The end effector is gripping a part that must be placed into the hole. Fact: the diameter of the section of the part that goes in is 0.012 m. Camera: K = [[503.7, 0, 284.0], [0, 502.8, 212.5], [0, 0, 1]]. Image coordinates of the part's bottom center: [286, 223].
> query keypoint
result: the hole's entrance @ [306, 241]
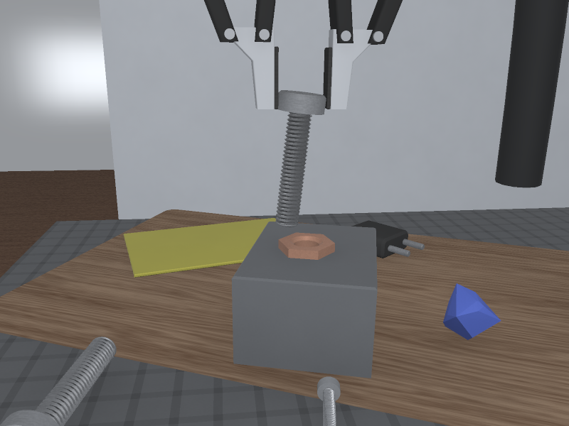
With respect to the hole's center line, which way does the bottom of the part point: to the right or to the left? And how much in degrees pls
left, 6°

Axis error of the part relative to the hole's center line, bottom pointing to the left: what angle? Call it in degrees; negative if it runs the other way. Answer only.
6

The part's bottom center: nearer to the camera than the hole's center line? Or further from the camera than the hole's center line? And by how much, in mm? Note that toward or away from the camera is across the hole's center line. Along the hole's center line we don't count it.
further, 5.2 mm

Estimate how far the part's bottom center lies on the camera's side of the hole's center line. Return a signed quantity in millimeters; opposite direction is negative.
-5.2

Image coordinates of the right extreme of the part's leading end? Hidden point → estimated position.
[297, 224]

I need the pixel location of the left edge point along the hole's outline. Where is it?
[293, 241]

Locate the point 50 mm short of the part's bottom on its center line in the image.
[298, 124]

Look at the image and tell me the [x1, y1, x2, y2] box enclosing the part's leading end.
[275, 219, 297, 227]

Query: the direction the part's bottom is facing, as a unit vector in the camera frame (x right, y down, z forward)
[-0.11, 0.95, 0.29]

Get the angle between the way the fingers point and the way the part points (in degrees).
6°

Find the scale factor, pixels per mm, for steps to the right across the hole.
2.0

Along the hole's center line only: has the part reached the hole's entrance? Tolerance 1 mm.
no

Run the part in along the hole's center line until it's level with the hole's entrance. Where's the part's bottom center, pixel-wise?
[286, 237]
